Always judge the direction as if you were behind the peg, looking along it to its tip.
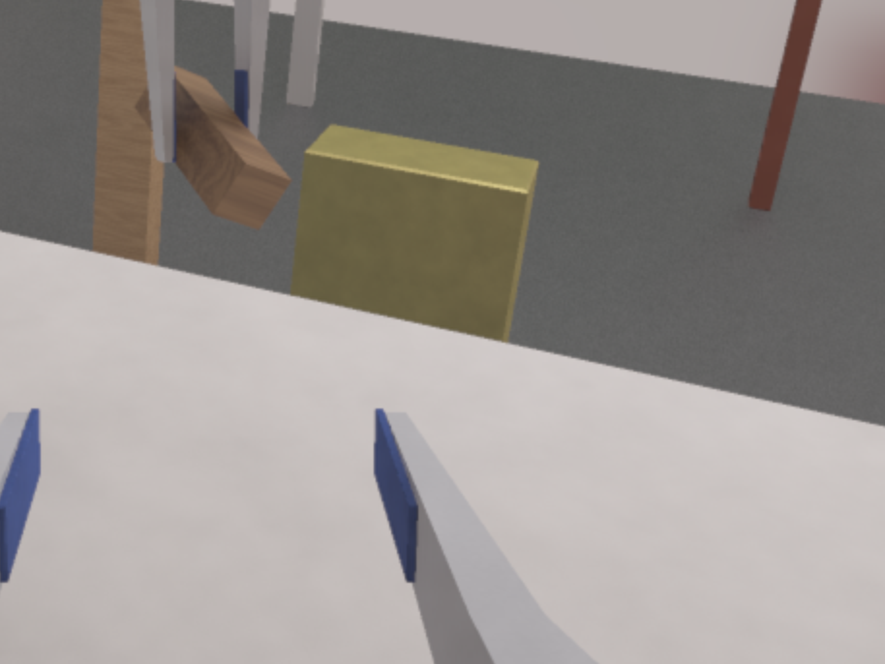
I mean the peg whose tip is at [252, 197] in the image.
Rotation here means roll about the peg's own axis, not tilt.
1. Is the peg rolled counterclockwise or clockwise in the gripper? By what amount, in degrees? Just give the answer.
counterclockwise, 24.5°
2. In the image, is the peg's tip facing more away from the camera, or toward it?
toward
